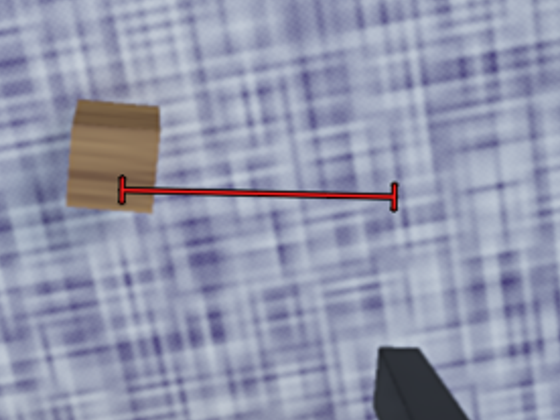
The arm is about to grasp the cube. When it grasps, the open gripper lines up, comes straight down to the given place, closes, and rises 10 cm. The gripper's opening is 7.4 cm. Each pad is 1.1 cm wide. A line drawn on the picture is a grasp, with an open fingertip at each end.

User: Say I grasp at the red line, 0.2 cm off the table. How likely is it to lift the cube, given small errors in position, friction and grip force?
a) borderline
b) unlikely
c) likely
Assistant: b
